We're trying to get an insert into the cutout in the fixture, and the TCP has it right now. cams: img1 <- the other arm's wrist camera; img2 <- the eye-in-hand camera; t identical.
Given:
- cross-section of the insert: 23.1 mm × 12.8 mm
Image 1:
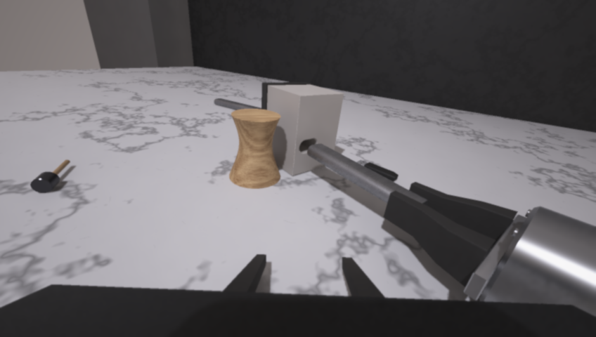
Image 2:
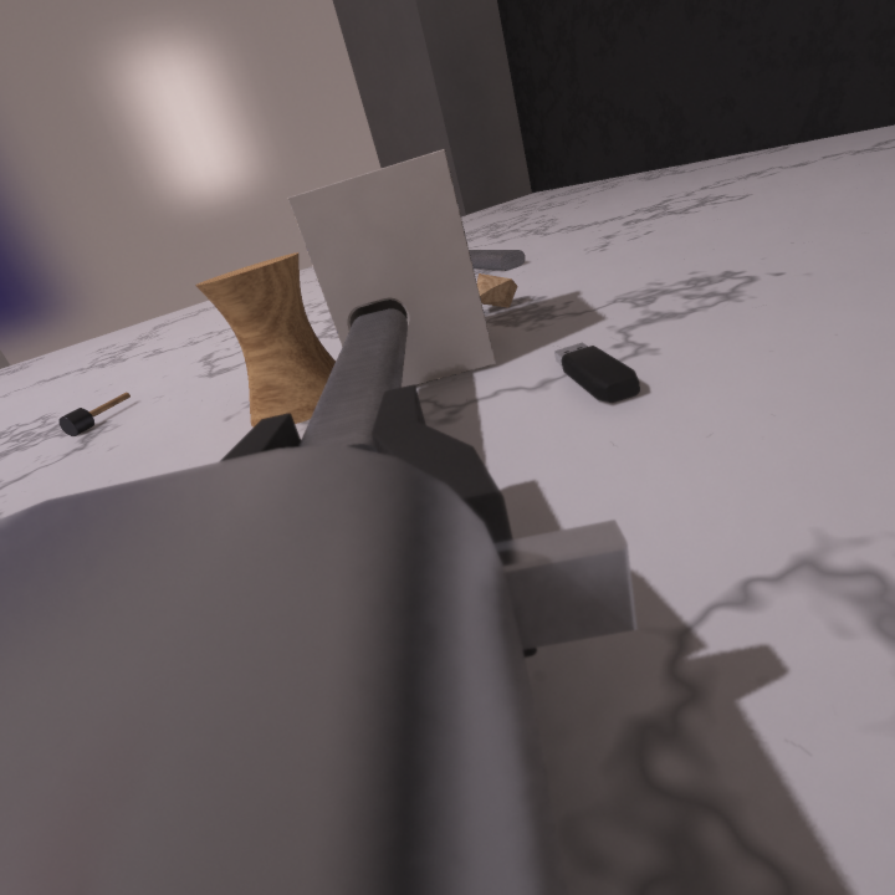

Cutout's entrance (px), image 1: (308, 146)
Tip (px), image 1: (315, 149)
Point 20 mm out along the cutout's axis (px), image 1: (321, 152)
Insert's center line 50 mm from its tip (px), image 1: (351, 170)
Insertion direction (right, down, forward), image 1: [-0.63, -0.40, 0.67]
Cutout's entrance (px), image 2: (378, 320)
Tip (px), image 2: (379, 327)
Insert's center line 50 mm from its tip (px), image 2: (368, 370)
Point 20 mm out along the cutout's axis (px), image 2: (373, 332)
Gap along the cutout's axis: 10 mm
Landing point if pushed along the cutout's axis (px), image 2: (381, 322)
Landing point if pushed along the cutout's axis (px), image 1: (309, 146)

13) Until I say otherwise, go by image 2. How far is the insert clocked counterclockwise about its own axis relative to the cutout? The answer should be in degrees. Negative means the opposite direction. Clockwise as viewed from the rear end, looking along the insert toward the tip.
-2

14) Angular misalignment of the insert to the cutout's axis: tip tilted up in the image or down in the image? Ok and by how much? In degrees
Up, 2 deg

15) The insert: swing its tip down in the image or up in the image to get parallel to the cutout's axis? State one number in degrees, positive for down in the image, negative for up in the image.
2

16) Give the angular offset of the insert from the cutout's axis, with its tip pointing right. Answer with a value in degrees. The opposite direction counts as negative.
-1
